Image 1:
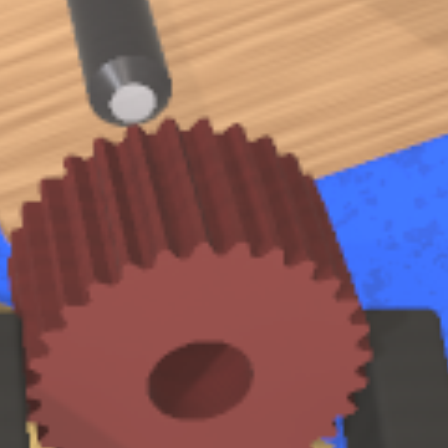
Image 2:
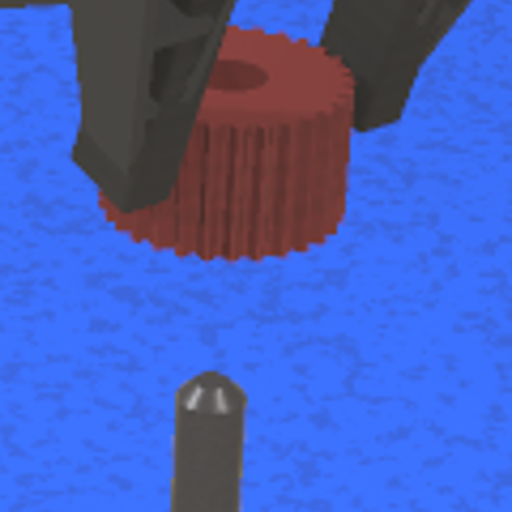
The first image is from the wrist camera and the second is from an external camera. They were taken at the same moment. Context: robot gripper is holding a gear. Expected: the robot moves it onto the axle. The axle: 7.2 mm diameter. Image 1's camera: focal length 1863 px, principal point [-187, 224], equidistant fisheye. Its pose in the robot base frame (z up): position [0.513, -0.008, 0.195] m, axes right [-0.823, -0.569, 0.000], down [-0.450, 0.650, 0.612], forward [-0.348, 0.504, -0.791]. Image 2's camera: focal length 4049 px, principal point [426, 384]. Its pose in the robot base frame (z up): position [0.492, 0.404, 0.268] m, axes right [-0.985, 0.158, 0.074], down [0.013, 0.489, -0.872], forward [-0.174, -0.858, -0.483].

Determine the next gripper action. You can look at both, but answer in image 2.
It's lined up and straight, so slide it straight on.
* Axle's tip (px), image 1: [133, 103]
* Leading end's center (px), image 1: [168, 252]
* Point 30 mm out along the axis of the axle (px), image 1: [190, 342]
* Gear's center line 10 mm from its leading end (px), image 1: [190, 340]
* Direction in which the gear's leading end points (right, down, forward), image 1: [-0.01, -0.61, 0.79]
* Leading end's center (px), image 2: [222, 206]
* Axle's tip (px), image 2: [212, 380]
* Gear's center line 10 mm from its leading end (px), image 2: [227, 115]
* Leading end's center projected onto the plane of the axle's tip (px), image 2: [212, 380]
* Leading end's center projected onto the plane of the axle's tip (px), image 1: [132, 103]
